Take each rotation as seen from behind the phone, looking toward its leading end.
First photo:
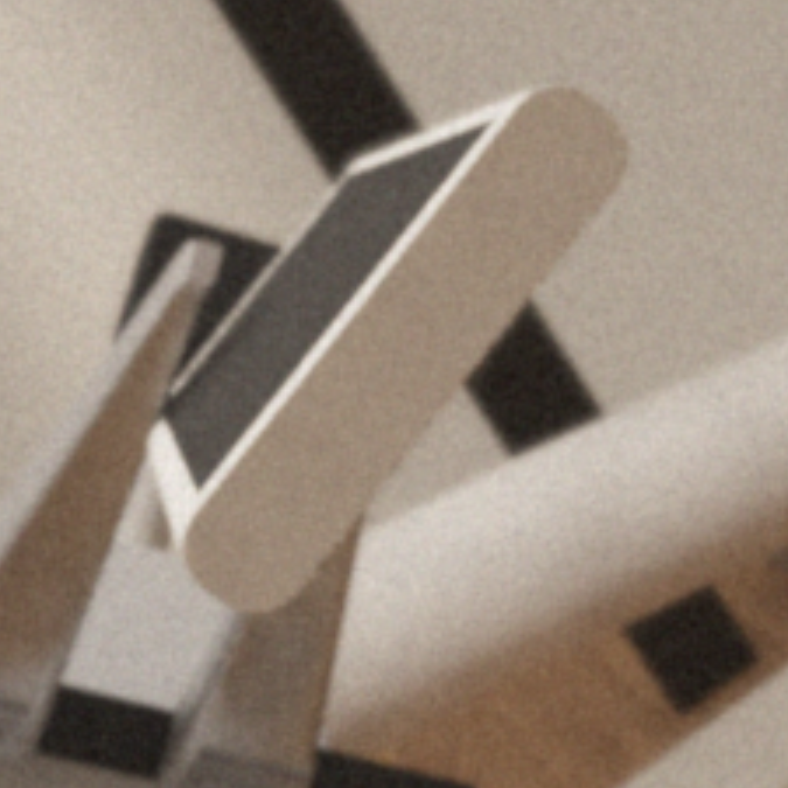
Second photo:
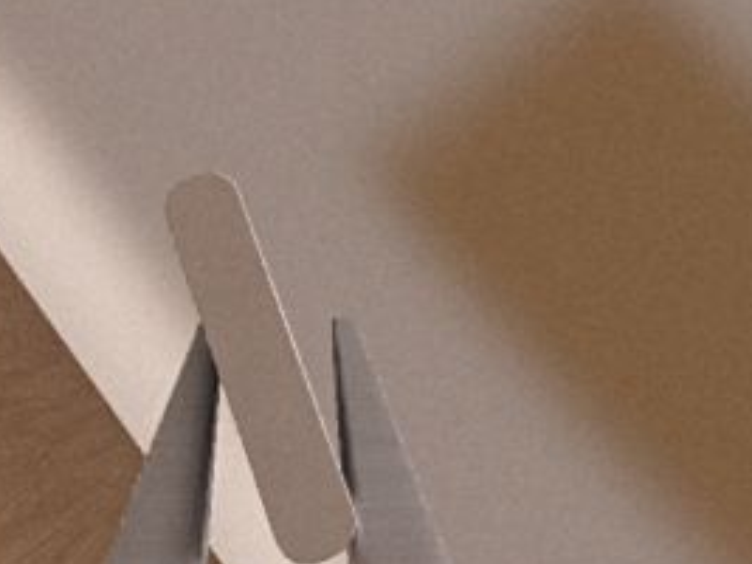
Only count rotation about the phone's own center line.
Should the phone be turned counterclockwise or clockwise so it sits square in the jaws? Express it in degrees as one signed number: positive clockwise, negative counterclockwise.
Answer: 21
